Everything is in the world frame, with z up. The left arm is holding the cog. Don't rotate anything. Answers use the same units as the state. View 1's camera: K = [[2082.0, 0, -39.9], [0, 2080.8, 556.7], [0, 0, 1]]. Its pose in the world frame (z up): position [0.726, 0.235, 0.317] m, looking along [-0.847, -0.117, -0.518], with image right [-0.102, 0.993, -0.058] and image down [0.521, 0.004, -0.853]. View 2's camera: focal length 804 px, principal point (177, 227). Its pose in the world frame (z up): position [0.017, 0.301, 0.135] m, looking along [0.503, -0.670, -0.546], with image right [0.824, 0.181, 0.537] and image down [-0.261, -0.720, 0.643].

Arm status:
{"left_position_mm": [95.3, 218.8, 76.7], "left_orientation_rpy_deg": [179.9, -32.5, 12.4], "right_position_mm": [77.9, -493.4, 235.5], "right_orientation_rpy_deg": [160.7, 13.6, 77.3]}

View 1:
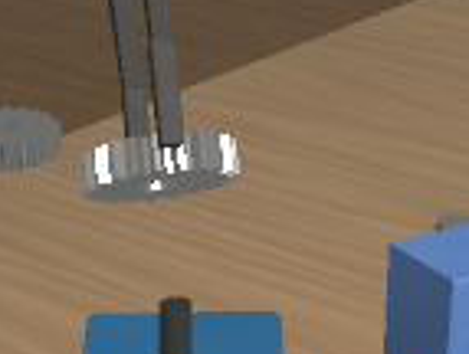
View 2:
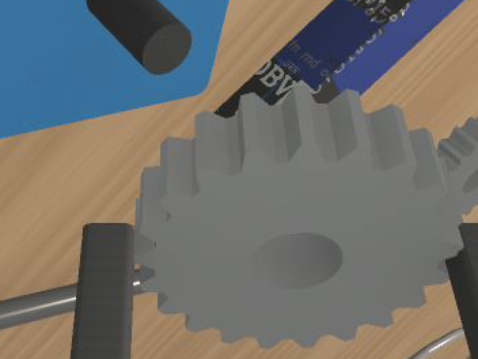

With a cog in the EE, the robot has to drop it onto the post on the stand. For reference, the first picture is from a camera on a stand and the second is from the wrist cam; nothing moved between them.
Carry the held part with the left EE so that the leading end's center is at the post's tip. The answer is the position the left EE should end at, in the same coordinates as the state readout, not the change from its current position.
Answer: [96.2, 223.5, 36.4]
